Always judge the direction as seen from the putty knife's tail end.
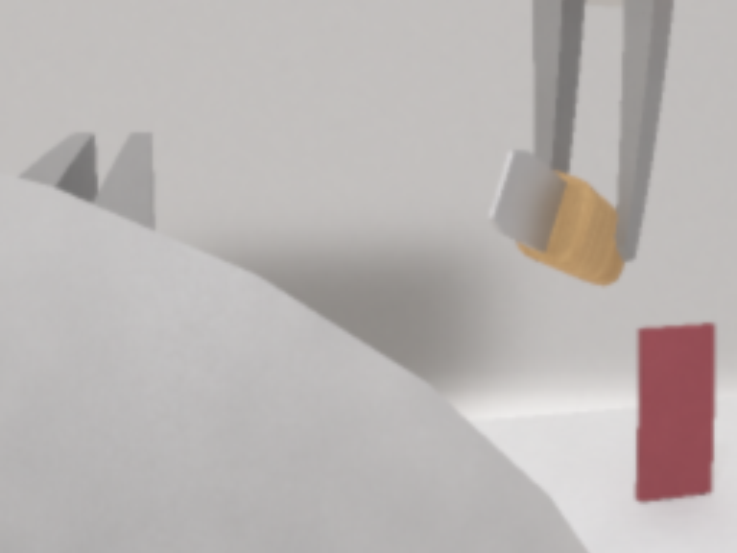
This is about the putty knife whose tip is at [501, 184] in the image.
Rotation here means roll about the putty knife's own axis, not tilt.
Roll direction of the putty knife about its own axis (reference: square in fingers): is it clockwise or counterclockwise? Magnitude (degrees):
18° counterclockwise
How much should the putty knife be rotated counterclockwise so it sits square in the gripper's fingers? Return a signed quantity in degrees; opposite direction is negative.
-18
